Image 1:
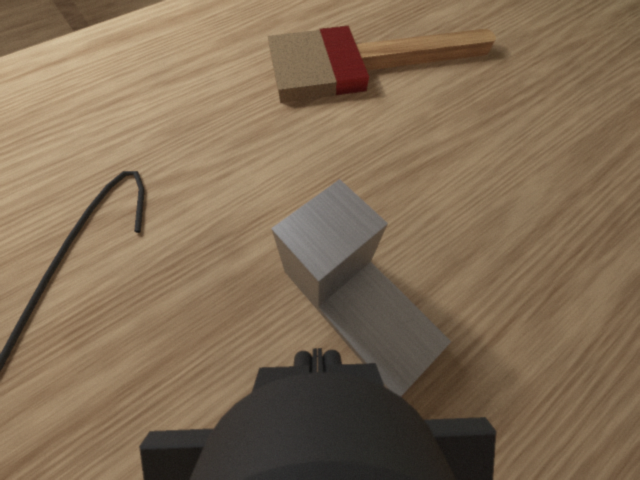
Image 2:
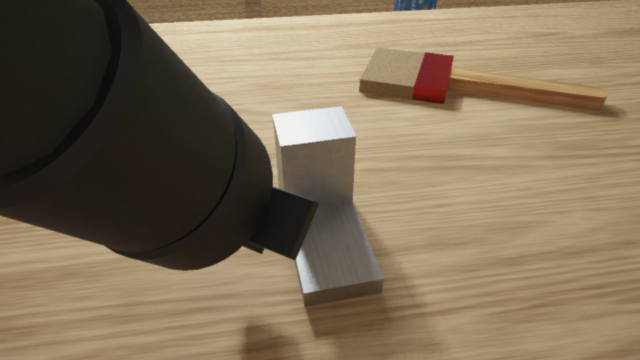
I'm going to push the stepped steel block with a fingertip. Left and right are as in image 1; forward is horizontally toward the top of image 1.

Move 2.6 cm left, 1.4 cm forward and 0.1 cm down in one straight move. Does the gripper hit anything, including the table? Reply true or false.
false

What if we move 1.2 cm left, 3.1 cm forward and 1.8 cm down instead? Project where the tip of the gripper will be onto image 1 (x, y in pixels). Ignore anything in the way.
(295, 305)

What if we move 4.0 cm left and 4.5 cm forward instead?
(236, 269)

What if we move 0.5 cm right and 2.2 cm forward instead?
(328, 314)

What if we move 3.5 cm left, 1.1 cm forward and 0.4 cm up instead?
(237, 338)

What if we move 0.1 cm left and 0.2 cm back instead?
(315, 371)
